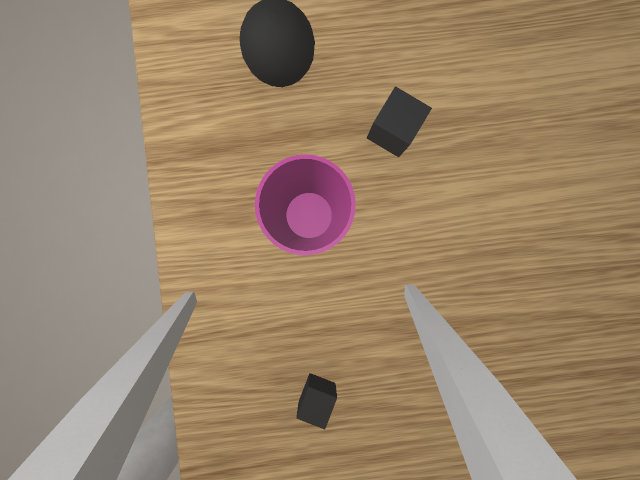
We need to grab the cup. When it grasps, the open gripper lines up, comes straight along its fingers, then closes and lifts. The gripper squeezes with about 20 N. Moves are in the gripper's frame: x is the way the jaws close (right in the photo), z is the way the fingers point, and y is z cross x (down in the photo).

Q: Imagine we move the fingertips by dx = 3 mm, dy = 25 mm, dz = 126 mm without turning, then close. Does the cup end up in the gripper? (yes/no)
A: yes

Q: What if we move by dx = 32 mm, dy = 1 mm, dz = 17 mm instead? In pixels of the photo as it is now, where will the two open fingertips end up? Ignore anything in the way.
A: (268, 274) and (456, 268)

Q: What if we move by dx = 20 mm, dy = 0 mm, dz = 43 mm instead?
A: (252, 248) and (417, 243)

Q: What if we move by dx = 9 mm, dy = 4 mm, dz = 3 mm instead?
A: (217, 298) and (420, 291)

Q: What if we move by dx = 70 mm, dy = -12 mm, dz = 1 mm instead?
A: (341, 268) and (556, 261)

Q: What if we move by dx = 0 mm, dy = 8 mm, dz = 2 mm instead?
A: (201, 306) and (401, 299)

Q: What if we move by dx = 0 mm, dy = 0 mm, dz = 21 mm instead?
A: (209, 270) and (394, 264)

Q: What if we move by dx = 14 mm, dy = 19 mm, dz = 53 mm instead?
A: (251, 266) and (401, 261)

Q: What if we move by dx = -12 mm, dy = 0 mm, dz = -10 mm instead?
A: (160, 311) and (383, 303)
